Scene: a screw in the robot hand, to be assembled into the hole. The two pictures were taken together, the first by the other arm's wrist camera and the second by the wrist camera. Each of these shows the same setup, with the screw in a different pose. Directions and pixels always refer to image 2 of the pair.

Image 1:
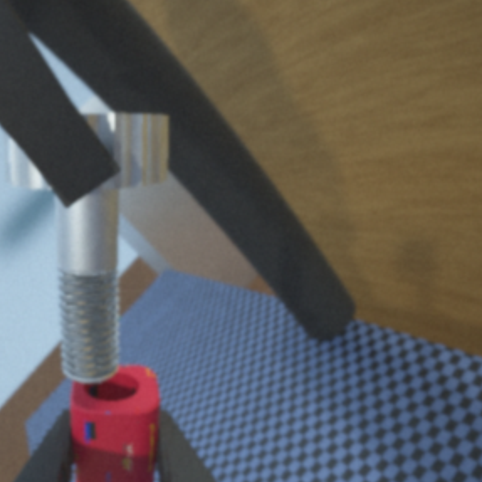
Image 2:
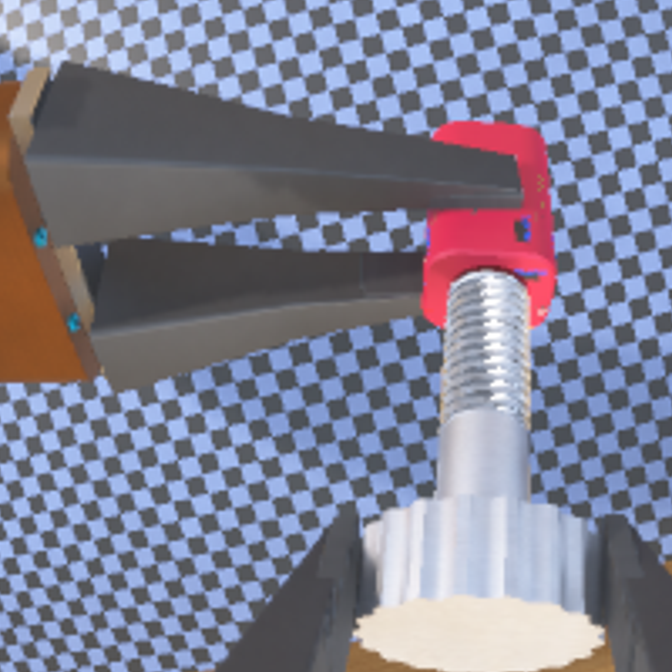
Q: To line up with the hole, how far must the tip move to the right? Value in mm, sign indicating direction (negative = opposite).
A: 0

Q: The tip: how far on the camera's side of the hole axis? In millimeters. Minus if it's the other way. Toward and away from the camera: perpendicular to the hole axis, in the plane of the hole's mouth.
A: 7

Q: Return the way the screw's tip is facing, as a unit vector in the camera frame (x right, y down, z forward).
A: [0.03, -0.79, 0.62]

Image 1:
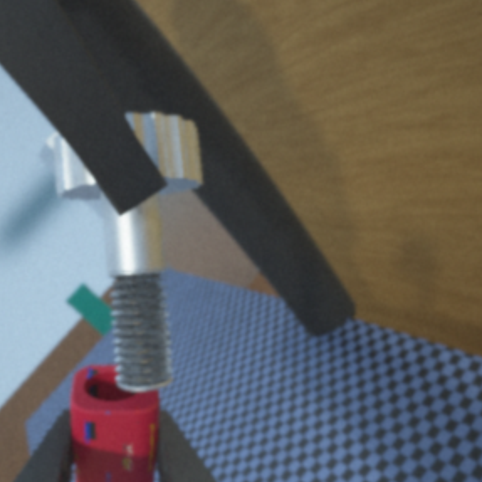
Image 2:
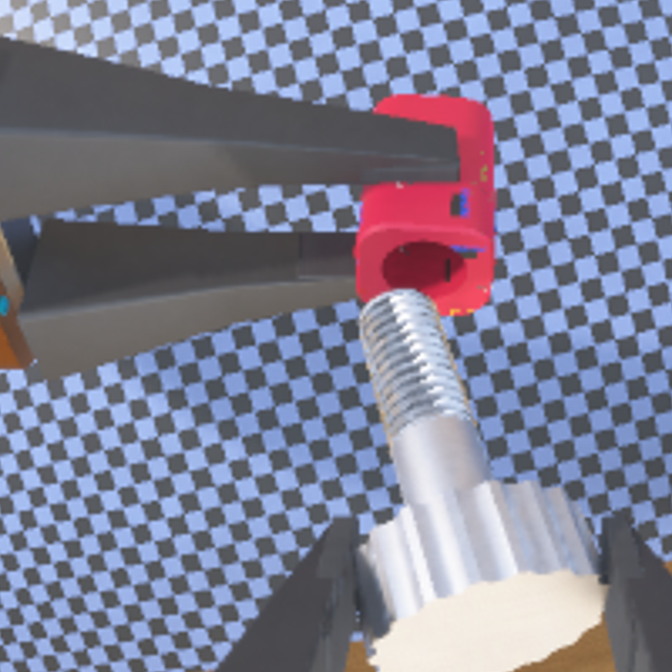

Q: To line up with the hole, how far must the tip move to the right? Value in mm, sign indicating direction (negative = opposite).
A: 6

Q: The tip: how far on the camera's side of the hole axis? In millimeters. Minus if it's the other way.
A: -12

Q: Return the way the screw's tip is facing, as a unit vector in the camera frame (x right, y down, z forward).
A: [-0.26, -0.71, 0.65]

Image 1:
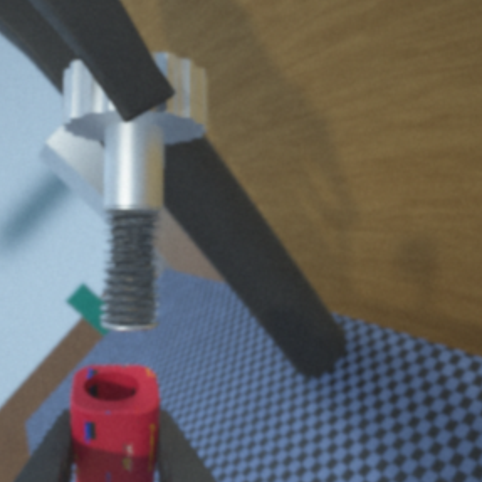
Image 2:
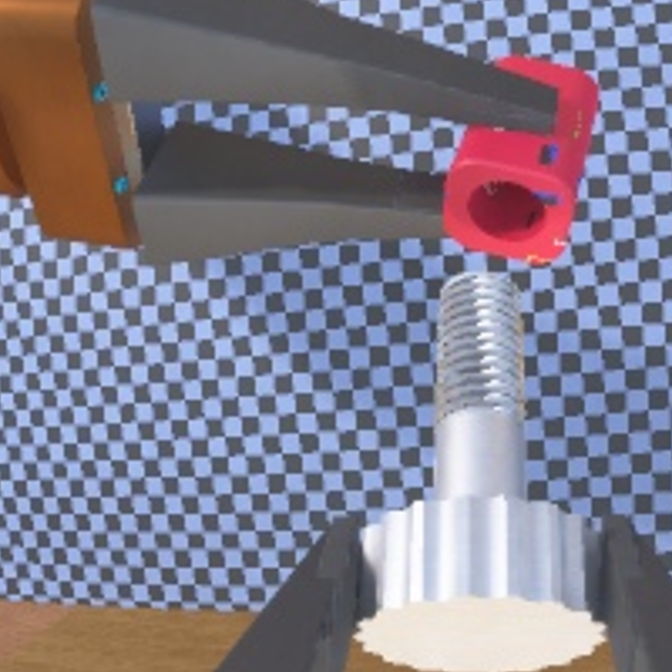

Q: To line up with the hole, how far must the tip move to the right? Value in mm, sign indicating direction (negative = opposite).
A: 0

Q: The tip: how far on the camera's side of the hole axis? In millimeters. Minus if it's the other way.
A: -6

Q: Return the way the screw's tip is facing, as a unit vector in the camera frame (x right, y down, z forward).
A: [0.01, -0.79, 0.62]
